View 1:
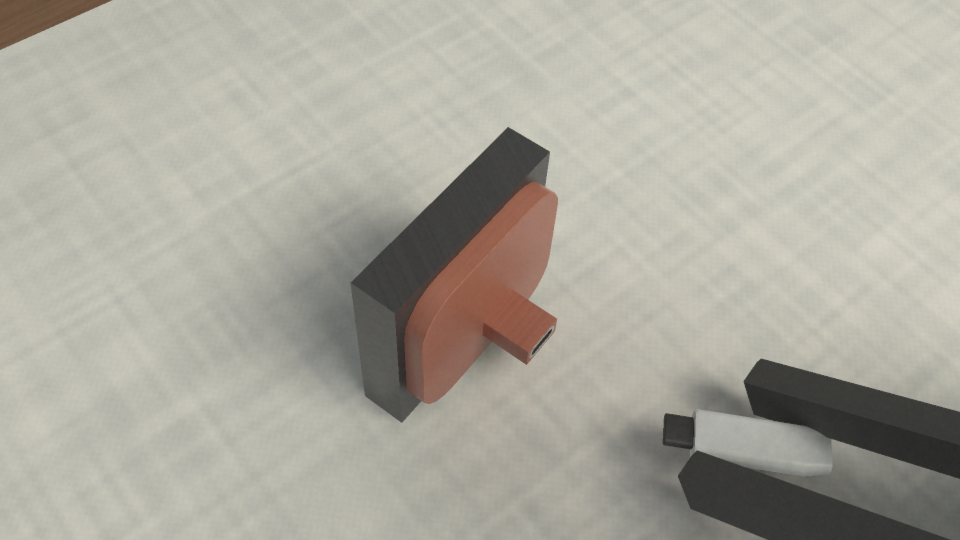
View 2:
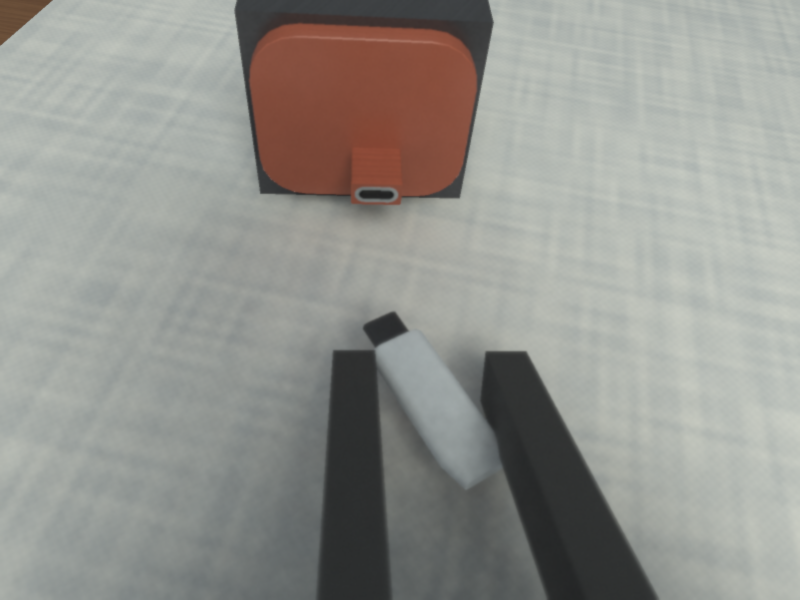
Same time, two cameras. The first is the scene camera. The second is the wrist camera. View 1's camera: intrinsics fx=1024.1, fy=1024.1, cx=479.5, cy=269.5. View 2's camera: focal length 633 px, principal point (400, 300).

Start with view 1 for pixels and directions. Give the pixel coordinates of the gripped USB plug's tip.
(664, 428)
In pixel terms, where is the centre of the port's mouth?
(541, 341)
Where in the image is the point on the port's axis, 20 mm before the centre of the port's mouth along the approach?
(608, 386)
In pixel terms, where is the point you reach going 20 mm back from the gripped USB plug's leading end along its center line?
(746, 441)
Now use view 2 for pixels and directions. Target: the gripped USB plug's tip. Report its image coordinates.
(378, 319)
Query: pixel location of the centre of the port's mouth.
(376, 194)
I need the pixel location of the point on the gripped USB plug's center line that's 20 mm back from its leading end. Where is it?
(428, 392)
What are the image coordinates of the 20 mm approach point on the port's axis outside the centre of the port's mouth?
(377, 254)
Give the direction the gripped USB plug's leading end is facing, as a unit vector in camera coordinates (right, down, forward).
[-0.52, -0.71, 0.47]
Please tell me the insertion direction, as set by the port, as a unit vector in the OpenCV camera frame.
[-0.04, -0.79, 0.61]
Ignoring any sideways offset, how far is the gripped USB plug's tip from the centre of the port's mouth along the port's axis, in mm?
36.3 mm
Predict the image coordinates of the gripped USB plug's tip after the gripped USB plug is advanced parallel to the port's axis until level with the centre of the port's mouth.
(376, 202)
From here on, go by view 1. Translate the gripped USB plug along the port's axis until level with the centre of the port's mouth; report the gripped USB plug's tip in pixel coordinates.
(541, 347)
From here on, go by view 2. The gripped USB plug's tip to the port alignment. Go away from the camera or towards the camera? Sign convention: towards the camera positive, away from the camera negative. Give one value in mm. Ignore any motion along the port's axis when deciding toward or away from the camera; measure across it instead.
2.8
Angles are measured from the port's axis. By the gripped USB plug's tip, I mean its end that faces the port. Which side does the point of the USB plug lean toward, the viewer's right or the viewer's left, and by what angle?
The viewer's left, 29°
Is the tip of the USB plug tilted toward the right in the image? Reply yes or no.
no
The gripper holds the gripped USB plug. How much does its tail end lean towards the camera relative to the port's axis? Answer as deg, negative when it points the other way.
-4
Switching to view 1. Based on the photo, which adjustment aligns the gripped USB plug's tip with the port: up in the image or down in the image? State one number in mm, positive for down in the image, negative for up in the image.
-1.2
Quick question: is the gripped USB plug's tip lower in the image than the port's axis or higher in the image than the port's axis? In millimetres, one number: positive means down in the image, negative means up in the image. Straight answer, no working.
1.2
